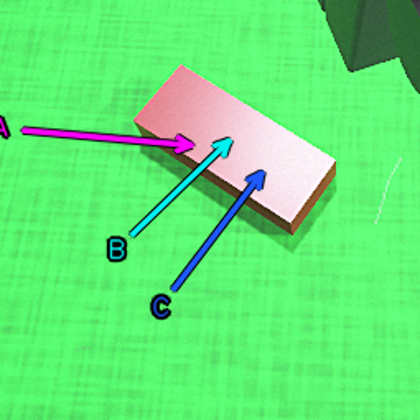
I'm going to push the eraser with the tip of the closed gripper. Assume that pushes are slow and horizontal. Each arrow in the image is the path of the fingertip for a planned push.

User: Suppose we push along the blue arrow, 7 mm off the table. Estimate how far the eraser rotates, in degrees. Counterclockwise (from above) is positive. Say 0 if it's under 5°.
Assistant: 36
